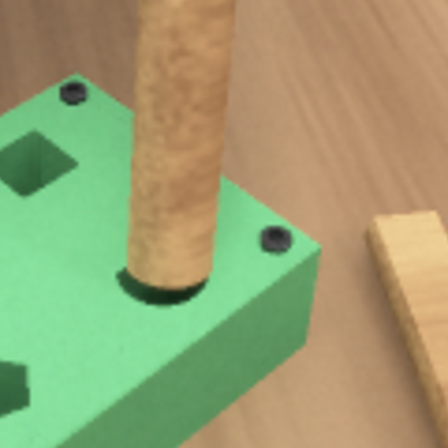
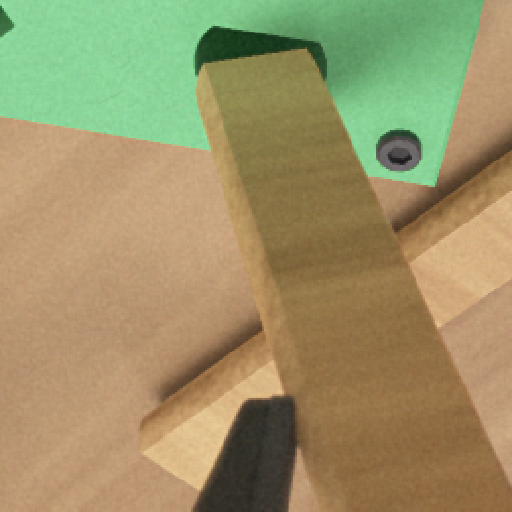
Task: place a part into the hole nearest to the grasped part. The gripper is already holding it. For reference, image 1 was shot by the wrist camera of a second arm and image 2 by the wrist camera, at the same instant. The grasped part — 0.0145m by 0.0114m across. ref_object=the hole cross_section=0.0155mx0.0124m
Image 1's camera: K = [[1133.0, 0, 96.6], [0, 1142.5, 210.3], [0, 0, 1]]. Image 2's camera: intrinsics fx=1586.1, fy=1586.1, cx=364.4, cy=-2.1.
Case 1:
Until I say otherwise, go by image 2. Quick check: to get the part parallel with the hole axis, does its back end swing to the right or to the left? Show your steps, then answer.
Tip at [257, 85]
50 mm back along its center line: [356, 349]
If it were straight, that would be at [209, 418]
The difference has a component of 134.8 px to the right
At about 11.34 px/mm, that's 134.8 / 11.34 = 11.9 mm
Its back end leans asin(11.9 / 50) = 14° that way, so its tip points to the left
=> left
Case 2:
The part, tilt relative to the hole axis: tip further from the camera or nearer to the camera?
further
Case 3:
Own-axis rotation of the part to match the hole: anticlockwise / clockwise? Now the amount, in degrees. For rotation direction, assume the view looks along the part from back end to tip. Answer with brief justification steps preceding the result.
Across its tip, its midline runs from [199, 94] to [314, 77]
Matched to the hole, that would run from [199, 83] to [313, 88]
So it's rolled about 12° anticlockwise
=> 12° clockwise
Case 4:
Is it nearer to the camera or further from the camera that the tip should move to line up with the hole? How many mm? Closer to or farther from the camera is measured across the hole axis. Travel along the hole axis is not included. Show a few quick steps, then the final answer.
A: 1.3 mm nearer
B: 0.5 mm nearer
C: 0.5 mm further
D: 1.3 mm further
Image 2: tip at [257, 85], hole at [260, 66]
Image 1: tip at [167, 265], hole at [162, 270]
Let g be the gap along the axis, d the offset away from image 2's camera, and s the offset to the right in image 2
s ≈ -0.1 mm
In image 2 it looks 2.3 mm out along the axis: 0.58 g + 0.81 d = 2.3
In image 1 it looks 0.7 mm out along the axis: 0.67 g - 0.52 d + 0.54 s = 0.7
Solving: g = 2.1 mm, d = 1.3 mm
=> A
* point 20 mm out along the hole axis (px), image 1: [163, 181]
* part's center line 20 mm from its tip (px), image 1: [175, 154]
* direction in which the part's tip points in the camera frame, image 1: [-0.03, 0.88, 0.48]
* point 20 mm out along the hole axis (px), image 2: [244, 176]
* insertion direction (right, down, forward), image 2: [0.03, -0.54, 0.84]
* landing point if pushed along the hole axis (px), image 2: [258, 75]
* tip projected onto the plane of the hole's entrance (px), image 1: [167, 274]
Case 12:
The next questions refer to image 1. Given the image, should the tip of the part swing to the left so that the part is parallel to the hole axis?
no
